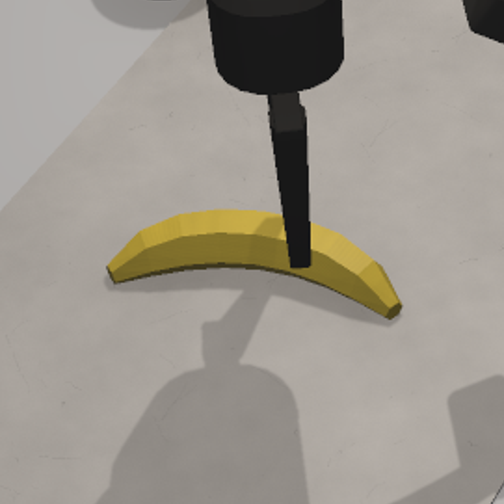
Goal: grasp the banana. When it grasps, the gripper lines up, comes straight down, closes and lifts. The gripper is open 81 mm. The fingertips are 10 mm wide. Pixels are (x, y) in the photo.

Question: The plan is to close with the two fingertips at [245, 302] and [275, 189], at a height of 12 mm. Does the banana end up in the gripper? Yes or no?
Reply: Yes
